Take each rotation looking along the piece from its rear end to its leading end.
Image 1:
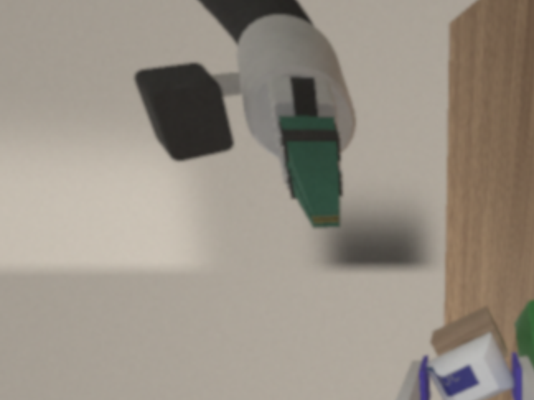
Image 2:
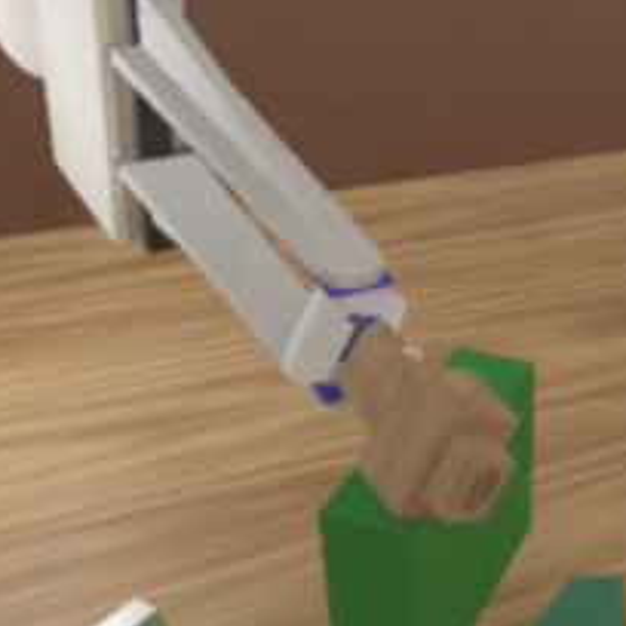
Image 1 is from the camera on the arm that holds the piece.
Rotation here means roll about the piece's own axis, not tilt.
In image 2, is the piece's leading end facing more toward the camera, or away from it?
toward
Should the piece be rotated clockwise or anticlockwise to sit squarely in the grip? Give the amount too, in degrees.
24° clockwise
